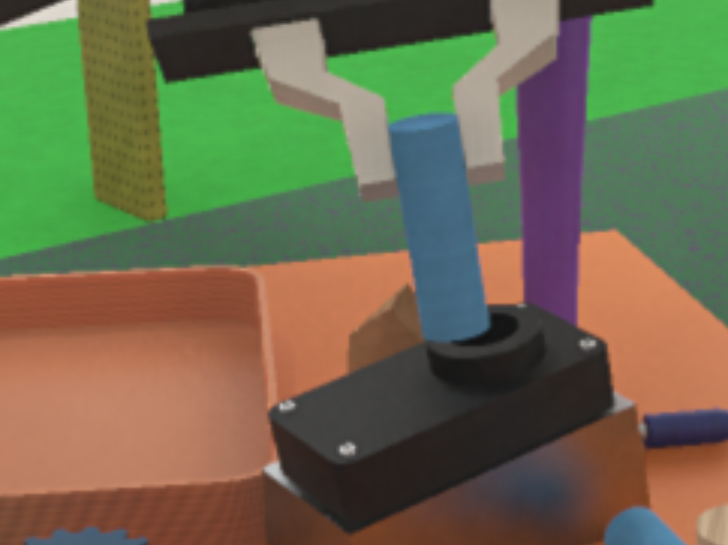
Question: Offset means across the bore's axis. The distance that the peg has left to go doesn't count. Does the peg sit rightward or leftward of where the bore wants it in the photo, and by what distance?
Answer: Leftward, 7.0 mm
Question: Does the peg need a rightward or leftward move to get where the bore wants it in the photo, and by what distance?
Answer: Rightward, 7.0 mm
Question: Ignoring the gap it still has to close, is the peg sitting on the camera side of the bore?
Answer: Yes
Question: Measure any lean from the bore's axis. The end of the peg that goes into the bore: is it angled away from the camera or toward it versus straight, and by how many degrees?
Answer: Toward the camera, 8°
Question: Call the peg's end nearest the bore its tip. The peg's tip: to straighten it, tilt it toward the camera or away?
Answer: Away, by 8°.
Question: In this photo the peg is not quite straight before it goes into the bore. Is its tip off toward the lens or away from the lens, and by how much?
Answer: Toward the lens, 8°
